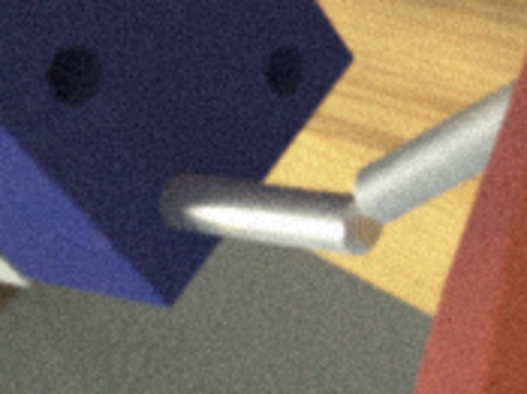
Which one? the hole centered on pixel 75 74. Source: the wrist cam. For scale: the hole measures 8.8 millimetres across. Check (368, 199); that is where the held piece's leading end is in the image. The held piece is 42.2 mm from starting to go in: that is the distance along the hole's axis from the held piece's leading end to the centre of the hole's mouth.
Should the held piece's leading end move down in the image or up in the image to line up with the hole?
Up

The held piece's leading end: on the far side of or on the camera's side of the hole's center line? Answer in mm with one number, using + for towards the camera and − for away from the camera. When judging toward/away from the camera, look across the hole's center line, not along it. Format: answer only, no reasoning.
-17.8

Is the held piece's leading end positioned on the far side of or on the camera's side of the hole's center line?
Far side

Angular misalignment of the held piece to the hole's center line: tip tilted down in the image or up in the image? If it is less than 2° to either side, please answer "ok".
Down

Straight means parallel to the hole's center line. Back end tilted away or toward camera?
away

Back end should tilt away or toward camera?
toward

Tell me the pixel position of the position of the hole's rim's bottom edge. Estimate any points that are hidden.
(70, 104)

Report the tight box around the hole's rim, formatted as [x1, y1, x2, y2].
[47, 43, 102, 104]

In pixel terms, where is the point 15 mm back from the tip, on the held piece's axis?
(454, 150)

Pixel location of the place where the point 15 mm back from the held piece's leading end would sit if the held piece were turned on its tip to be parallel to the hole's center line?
(454, 210)

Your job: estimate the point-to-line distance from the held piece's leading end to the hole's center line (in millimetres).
22.3
